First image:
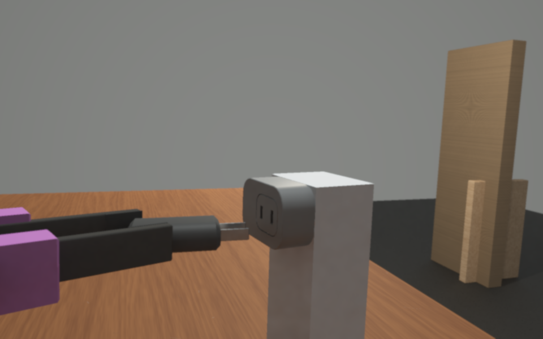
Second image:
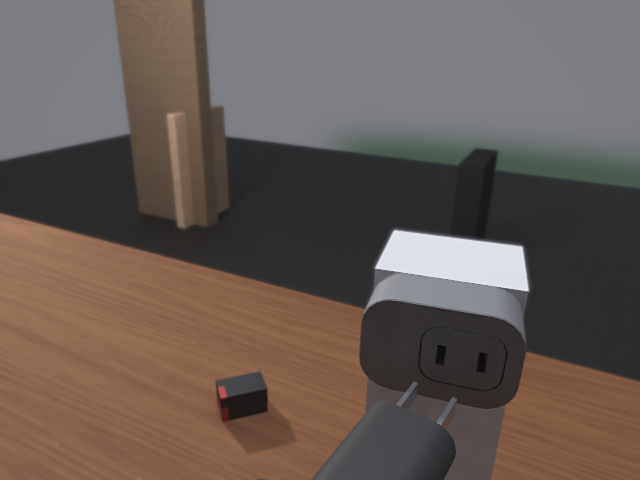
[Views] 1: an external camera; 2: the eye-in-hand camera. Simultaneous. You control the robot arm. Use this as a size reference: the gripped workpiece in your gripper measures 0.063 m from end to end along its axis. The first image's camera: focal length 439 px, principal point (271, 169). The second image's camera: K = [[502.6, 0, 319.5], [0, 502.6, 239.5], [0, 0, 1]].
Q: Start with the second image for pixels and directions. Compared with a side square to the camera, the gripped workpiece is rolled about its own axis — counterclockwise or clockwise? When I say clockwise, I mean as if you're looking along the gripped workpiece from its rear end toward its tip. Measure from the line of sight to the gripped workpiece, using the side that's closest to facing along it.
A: Counterclockwise
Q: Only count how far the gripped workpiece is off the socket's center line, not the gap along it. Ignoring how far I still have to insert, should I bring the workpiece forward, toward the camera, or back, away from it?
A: I should bring it forward.
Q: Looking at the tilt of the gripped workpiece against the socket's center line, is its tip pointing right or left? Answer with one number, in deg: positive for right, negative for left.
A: 16
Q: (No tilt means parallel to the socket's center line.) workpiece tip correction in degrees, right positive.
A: -16
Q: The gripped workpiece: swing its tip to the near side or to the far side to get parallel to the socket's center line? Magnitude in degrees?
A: Far side, 1°
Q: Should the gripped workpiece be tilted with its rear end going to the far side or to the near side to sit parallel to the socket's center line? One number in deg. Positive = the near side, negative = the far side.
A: 1
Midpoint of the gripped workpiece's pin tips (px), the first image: (247, 230)
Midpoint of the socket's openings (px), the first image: (266, 214)
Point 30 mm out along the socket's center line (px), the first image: (215, 219)
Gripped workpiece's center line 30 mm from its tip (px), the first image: (193, 233)
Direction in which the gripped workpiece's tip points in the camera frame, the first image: [0.98, -0.02, 0.20]
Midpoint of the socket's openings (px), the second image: (461, 359)
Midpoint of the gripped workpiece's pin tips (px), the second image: (434, 397)
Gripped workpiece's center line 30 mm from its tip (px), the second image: (391, 461)
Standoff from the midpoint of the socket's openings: 8.4 mm
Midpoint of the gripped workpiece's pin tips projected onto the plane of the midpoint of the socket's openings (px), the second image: (437, 381)
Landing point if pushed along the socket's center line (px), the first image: (260, 229)
